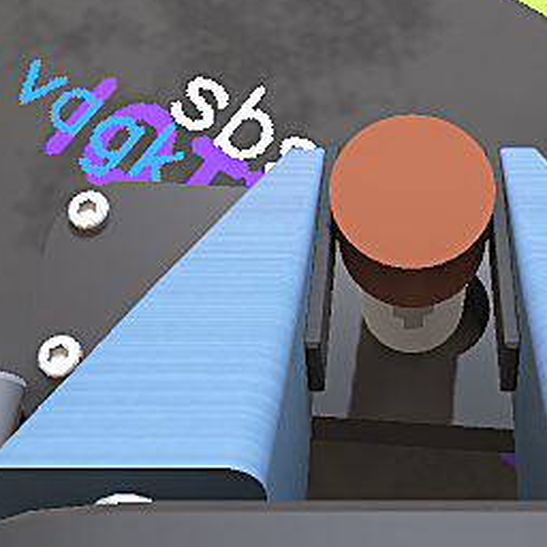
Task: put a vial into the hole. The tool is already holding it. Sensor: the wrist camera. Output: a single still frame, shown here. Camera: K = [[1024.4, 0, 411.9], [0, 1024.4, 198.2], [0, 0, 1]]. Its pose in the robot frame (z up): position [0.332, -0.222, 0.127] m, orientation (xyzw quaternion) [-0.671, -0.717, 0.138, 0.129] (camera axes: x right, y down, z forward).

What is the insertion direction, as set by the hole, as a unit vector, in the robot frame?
[0.00, 0.00, -1.00]
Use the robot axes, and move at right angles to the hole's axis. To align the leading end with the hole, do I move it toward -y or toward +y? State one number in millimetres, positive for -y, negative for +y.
-3.5
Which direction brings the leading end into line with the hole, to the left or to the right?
Right
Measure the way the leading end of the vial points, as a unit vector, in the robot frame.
[0.00, 0.00, -1.00]
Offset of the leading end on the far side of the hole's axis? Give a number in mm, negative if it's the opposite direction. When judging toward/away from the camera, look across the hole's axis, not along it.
-0.3
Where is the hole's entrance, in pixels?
[437, 308]
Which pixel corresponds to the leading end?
[412, 304]
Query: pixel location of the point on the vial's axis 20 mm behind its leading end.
[412, 259]
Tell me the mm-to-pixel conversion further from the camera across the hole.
6.9
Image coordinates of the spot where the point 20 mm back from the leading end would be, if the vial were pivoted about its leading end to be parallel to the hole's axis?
[412, 259]
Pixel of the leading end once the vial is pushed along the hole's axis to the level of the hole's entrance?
[412, 309]
